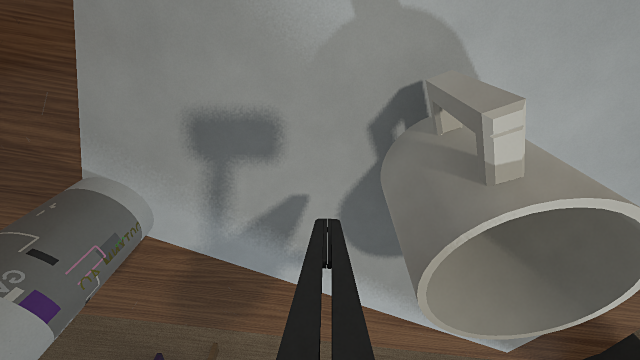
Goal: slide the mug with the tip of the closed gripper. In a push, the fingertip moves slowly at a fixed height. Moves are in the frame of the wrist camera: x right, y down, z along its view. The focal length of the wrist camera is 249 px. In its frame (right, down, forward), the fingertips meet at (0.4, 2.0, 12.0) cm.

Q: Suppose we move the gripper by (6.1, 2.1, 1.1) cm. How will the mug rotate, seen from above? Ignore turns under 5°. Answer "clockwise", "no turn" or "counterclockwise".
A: counterclockwise

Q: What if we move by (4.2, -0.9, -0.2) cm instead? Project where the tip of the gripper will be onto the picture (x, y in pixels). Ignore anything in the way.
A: (416, 202)

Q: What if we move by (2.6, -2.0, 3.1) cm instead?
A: (368, 180)

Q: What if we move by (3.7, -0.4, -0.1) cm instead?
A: (404, 214)

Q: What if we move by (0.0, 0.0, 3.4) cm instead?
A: (325, 212)

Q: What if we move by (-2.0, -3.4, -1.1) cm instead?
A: (283, 149)

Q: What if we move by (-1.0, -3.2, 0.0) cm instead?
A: (307, 156)

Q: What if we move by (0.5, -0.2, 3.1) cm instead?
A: (333, 209)
